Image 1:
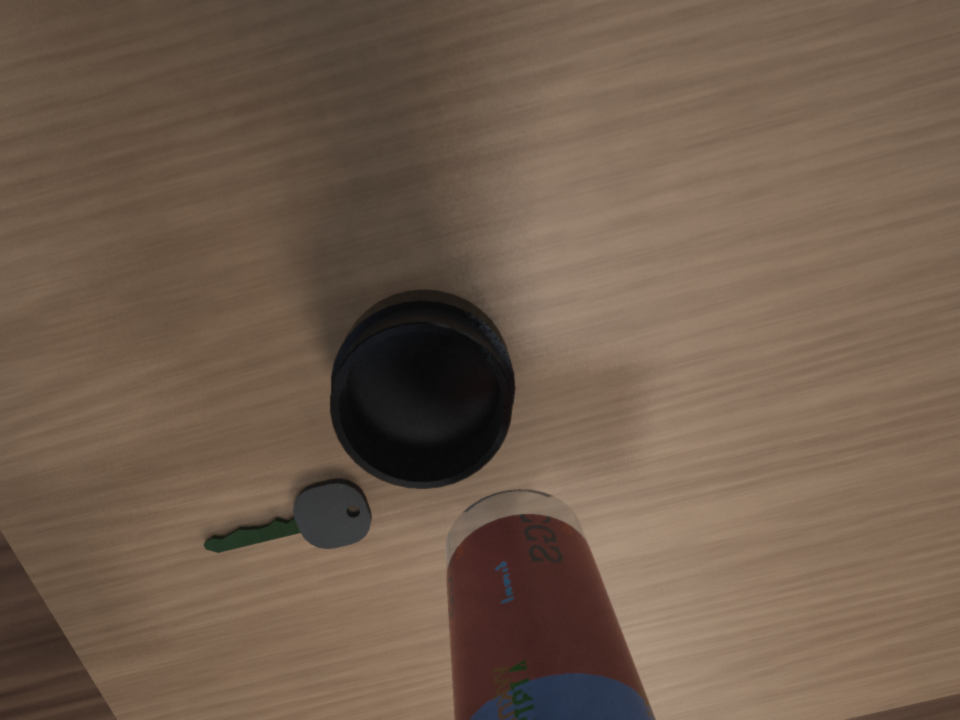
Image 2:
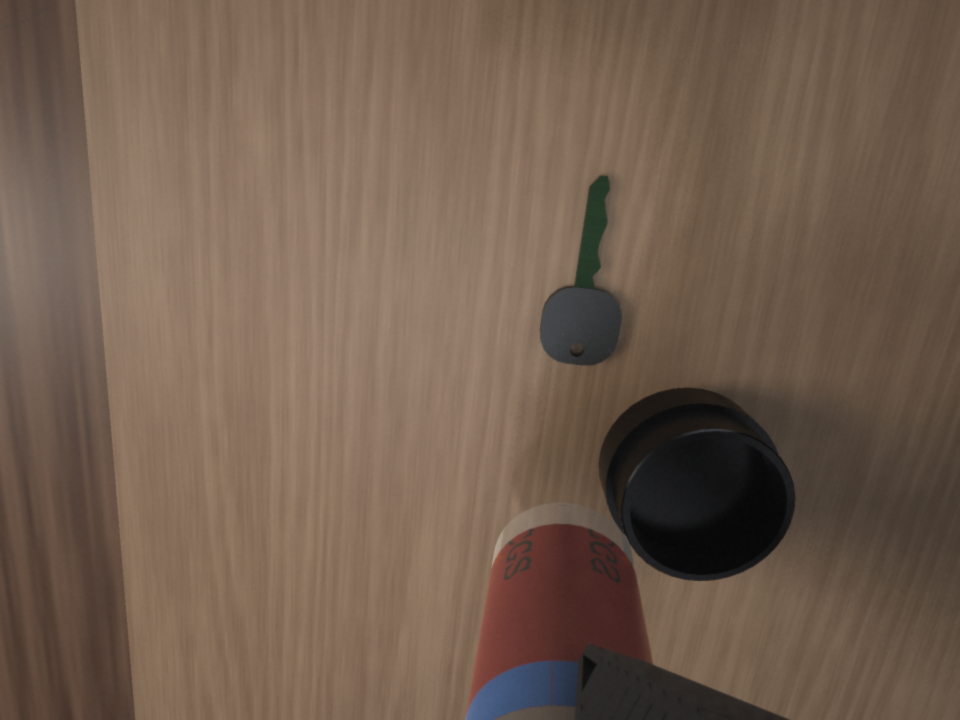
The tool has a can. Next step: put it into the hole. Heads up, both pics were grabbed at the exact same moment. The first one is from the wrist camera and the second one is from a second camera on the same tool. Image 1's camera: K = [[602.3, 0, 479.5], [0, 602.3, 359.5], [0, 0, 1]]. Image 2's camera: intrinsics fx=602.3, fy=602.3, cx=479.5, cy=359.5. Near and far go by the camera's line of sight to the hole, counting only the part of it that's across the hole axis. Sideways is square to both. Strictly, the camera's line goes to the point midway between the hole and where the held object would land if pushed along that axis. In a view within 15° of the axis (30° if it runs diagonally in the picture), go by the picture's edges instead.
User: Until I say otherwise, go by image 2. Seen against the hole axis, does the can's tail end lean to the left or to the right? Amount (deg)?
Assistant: Left, 5 degrees
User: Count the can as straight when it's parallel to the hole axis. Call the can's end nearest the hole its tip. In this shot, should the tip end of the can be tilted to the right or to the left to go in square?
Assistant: It should be tilted to the left.
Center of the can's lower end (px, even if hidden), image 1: (513,541)
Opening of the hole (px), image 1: (421,410)
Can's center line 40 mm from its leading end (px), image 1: (545,688)
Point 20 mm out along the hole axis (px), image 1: (418,449)
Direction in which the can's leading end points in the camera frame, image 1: [-0.09, -0.40, 0.91]
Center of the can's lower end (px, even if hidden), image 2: (562,558)
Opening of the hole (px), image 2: (707,508)
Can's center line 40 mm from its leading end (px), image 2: (563,690)
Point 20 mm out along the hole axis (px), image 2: (737,555)
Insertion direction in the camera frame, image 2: [0.04, -0.28, 0.96]
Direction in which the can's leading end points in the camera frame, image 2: [0.13, -0.29, 0.95]
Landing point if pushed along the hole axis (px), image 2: (559,539)
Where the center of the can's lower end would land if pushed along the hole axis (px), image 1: (510,521)
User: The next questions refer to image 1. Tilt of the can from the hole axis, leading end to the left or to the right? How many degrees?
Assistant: Left, 2 degrees
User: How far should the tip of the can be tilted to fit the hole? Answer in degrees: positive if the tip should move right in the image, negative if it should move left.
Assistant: +2°
